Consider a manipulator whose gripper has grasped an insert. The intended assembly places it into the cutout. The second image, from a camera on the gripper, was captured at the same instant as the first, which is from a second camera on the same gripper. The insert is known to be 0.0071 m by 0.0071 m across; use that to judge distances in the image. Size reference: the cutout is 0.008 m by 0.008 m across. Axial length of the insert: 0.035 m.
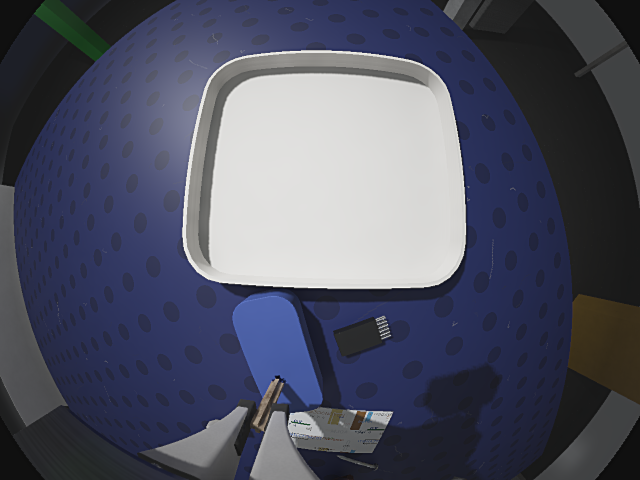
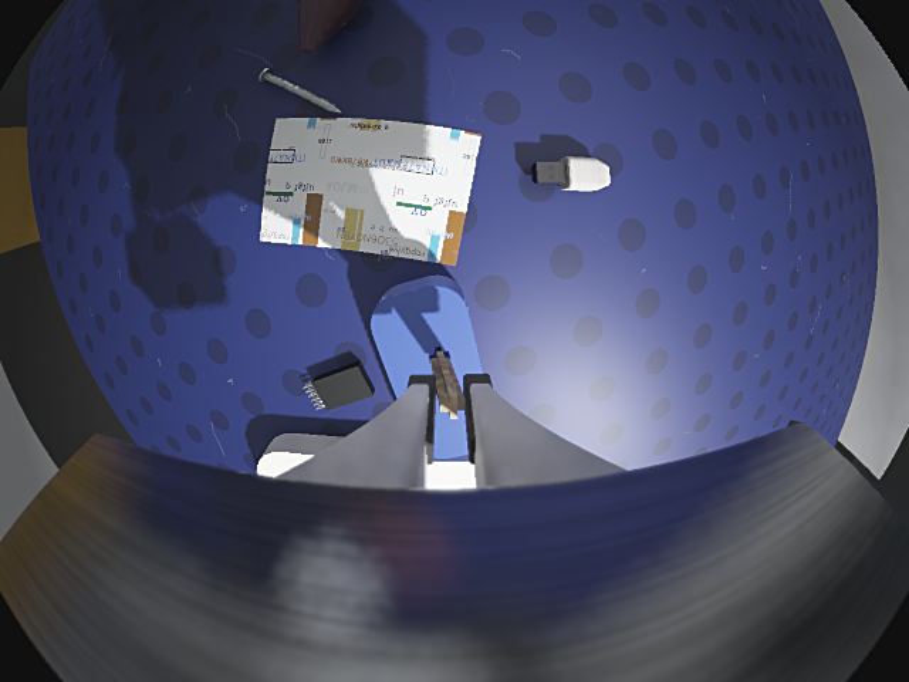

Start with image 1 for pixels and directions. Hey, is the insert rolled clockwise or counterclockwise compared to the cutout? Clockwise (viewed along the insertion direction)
clockwise
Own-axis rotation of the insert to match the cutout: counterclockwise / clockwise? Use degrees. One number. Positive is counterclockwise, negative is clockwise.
14
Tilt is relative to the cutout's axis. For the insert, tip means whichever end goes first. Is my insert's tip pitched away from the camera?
No.
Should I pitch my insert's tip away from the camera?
Yes.
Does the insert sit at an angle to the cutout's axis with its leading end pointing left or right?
right
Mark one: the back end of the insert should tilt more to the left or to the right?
right
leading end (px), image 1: [277, 383]
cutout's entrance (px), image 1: [279, 381]
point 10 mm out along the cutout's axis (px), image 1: [276, 391]
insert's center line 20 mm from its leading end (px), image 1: [266, 407]
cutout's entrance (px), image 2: [439, 357]
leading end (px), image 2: [440, 360]
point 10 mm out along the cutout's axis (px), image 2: [438, 369]
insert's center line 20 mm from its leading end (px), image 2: [446, 383]
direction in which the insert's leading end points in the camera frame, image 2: [-0.14, -0.30, 0.94]
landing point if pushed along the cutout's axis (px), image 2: [440, 357]
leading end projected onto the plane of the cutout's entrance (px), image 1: [278, 380]
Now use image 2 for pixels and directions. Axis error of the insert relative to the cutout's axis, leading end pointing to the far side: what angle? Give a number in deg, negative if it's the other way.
5
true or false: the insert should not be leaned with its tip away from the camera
true
